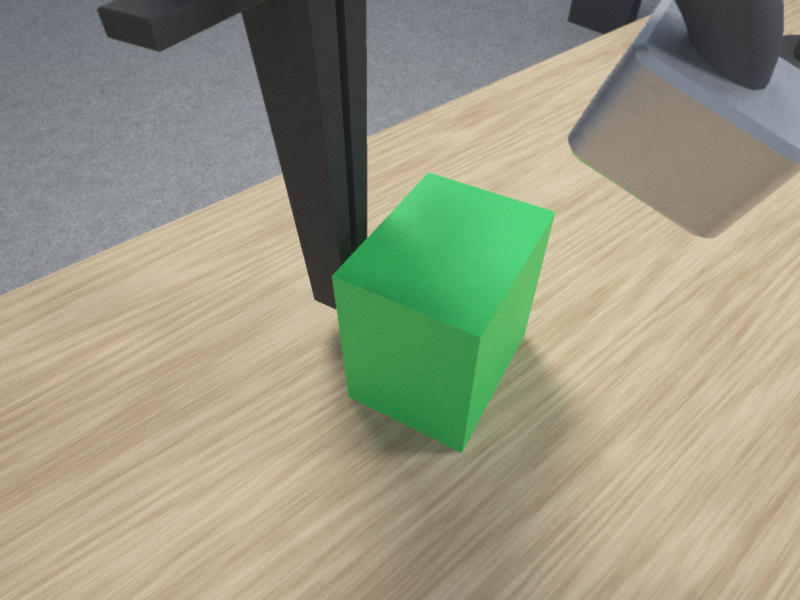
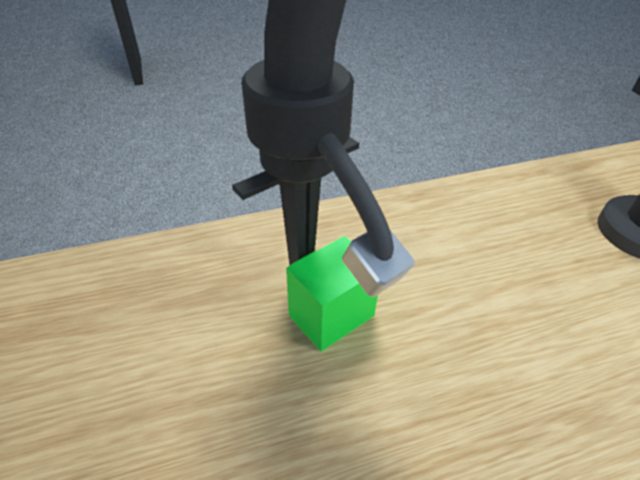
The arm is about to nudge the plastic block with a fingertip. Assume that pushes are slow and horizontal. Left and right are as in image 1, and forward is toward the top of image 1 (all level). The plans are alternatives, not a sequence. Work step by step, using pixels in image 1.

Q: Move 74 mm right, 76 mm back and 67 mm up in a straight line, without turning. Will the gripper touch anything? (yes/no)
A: Path of the gripper's tip: (341, 297) to (611, 335)
Height above the table: 15 mm to 82 mm
After 18 mm, a finger hits the plastic block at (383, 222).
Answer: yes

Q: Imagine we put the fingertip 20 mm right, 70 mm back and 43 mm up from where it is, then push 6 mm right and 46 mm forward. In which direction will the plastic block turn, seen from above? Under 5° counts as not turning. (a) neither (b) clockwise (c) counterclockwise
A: Center of mass: (444, 310)
Path: (382, 376) to (403, 259)
Looking along the push, its line passes 15 mm left of the center of mass.
Pushing on the left turns it clockwise.
Answer: b

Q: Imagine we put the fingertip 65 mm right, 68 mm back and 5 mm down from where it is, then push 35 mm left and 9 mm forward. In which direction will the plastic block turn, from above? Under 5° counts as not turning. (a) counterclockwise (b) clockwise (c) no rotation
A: Center of mass: (444, 310)
Path: (519, 452) to (416, 427)
Looking along the push, its line passes 36 mm left of the center of mass.
Pushing on the left turns it clockwise.
Answer: b

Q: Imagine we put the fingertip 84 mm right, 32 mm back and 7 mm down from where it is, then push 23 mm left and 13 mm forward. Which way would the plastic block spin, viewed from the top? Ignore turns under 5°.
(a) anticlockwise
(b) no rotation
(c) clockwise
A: Center of mass: (444, 310)
Path: (553, 369) to (489, 342)
Looking along the push, its line passes 14 mm right of the center of mass.
Pushing on the right turns it counterclockwise.
Answer: a

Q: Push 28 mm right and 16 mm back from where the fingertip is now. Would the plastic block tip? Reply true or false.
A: Center of mass: (444, 310)
Path: (341, 297) to (409, 326)
The push is 15 mm up, and the edge of the base is 24 mm past the center of mass.
Tipping takes table friction over about 1.6, and most tables have less.
Answer: false

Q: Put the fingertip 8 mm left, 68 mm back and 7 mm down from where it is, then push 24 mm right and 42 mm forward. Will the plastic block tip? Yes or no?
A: Center of mass: (444, 310)
Path: (306, 457) to (379, 357)
The push is 7 mm up, and the edge of the base is 35 mm past the center of mass.
Tipping takes table friction over about 5.0, and most tables have less.
Answer: No
